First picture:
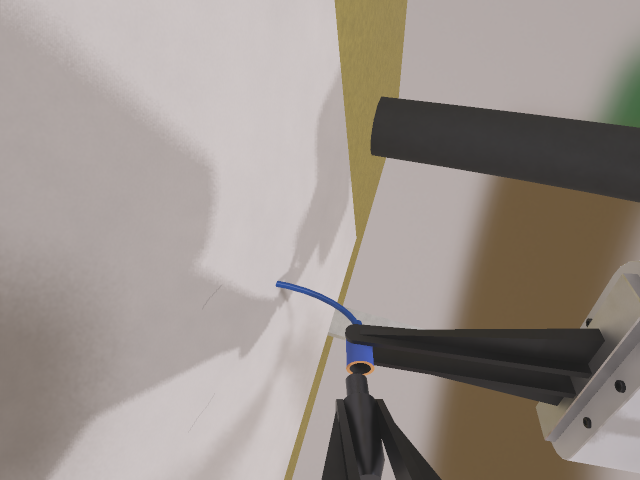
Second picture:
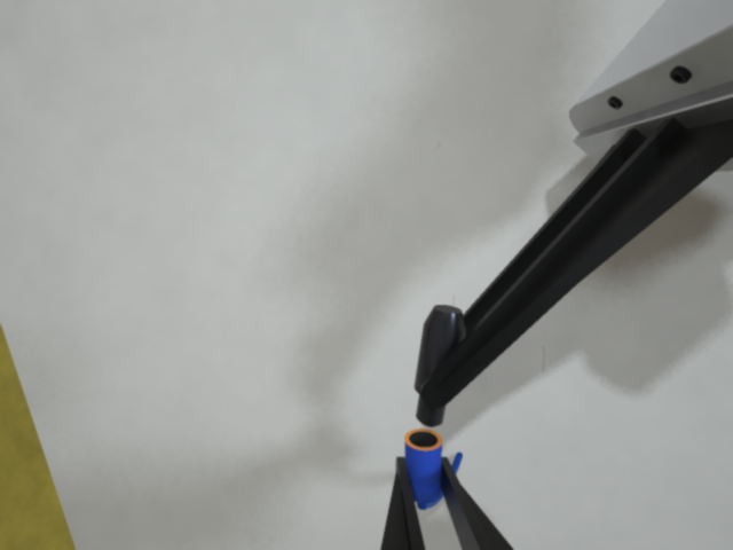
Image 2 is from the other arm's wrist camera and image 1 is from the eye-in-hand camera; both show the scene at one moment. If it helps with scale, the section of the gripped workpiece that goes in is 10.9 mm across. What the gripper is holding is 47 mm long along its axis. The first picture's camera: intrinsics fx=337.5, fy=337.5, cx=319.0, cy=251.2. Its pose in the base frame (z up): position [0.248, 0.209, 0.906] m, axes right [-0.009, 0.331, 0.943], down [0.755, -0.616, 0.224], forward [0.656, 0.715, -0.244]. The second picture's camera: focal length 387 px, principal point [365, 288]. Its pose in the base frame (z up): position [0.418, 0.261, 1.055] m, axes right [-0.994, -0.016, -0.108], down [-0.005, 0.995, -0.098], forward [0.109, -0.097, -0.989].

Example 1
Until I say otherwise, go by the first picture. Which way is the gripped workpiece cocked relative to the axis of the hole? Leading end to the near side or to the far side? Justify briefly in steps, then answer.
If it were straight, the gripped workpiece would be seen about 61° from end-on
It's seen about 54° from end-on
Its rear end leans 61 - 54 = 7° to the near side, so its leading end points to the far side
So: Far side
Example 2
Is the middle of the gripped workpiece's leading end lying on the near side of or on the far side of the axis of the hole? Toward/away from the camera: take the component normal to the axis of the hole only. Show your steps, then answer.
The first picture: leading end at [355, 377], hole at [360, 368]
The second picture: leading end at [428, 421], hole at [423, 439]
Let g be the gap along the axis, d the offset away from the first picture's camera, and s the offset to the right in the first picture
s ≈ -2.4 mm
In the first picture it looks 4.1 mm out along the axis: 0.87 g + 0.5 d = 4.1
In the second picture it looks 2.1 mm across the axis (right is positive): -0.99 d + 0.15 s = 2.1
Solving: g = 6.1 mm, d = -2.5 mm
So: Near side
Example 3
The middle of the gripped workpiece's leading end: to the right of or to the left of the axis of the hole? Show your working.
Leading end at [355, 377], hole at [360, 368]
Gap along the axis ≈ 6.2 mm
Pushed straight in, it lands at [355, 366]
Its miss has a component of 4.7 px left
Scale that way ≈ 1.91 px/mm
Offset = 4.7 / 1.91 = 2.5 mm
So: Left
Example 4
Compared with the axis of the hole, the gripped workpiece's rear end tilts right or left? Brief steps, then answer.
Leading end at [355, 377]
30 mm back along its center line: [362, 436]
If it were straight, that would be at [358, 440]
The difference has a component of 4.6 px right
At about 2.29 px/mm, that's 4.6 / 2.29 = 2.0 mm
Its rear end leans asin(2.0 / 30) = 4° that way, so its leading end points left
So: Right
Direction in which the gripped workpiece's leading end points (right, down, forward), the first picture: [-0.01, -0.55, 0.83]
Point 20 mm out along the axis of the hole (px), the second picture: [424, 391]
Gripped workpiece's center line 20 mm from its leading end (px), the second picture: [436, 375]
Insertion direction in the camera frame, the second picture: [0.02, 0.98, 0.19]
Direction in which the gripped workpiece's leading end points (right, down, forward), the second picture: [-0.11, 0.96, 0.26]
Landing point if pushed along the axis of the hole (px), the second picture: [428, 435]
